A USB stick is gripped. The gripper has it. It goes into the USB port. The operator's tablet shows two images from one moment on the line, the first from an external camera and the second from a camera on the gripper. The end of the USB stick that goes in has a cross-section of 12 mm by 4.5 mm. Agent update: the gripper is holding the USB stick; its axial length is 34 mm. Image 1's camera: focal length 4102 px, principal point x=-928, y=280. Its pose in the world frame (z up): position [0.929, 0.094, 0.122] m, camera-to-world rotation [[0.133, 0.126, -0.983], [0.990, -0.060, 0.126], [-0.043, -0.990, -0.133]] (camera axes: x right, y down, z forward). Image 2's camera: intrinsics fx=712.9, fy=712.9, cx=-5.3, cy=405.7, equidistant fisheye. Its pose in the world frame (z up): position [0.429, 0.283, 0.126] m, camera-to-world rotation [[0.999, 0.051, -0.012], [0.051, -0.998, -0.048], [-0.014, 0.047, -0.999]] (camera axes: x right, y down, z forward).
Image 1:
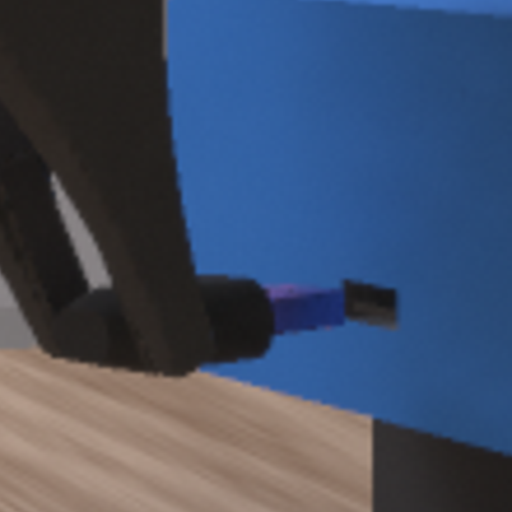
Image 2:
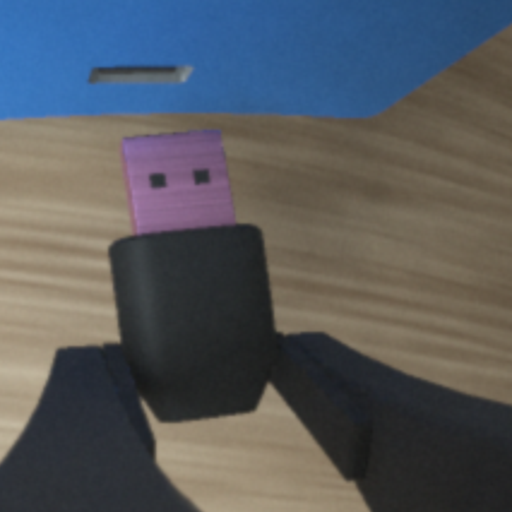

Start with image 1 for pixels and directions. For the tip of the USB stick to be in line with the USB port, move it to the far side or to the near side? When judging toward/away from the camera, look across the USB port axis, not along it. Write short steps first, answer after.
Image 1: tip at x=316, y=304, USB port at x=369, y=304
Image 2: tip at x=168, y=137, USB port at x=140, y=74
Let g be the gap along the axis, d the offset away from image 1's camera, and s the offset downward in image 1
s ≈ -0.5 mm
In image 1 it looks 6.2 mm out along the axis: 0.85 g + 0.53 d = 6.2
In image 2 it looks 2.4 mm across the axis (right is positive): -1.0 d - 0.06 s = 2.4
Solving: g = 8.8 mm, d = -2.4 mm
So: Far side
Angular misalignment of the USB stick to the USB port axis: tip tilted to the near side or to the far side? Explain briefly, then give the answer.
Tip at x=316, y=304
30 mm back along its center line: x=106, y=332
If it were straight, that would be at x=99, y=323
The difference has a component of 6.3 px to the near side
At about 3.97 px/mm, that's 6.3 / 3.97 = 1.6 mm
Its back end leans asin(1.6 / 30) = 3° that way, so its tip points to the far side
So: Far side
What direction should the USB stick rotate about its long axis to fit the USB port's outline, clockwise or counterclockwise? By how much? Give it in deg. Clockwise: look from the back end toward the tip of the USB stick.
3 deg clockwise
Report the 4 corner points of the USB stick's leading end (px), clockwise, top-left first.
x=287, y=283, x=344, y=289, x=346, y=325, x=289, y=319
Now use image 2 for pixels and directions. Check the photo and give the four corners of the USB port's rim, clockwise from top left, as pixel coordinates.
x=91, y=67, x=194, y=66, x=184, y=82, x=87, y=83
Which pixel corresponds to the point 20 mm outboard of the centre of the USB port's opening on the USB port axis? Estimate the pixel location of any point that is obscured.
x=158, y=229
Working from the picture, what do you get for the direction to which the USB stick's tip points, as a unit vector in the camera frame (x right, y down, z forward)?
[-0.13, -0.99, -0.08]
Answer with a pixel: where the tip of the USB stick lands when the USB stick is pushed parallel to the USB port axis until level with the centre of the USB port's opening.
x=159, y=71
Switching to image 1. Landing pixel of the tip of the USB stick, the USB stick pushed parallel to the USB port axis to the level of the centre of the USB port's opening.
x=379, y=299
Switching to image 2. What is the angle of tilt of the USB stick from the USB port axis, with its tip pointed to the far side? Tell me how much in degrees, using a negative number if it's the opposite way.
-3
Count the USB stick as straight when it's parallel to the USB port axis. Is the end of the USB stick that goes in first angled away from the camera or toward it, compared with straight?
toward
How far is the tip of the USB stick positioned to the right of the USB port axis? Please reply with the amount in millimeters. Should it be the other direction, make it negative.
2.4
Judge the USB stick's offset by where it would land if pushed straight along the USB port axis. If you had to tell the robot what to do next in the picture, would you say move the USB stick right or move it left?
I'd say move it left.
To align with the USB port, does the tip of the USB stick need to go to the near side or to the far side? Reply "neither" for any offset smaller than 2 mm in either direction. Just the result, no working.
neither
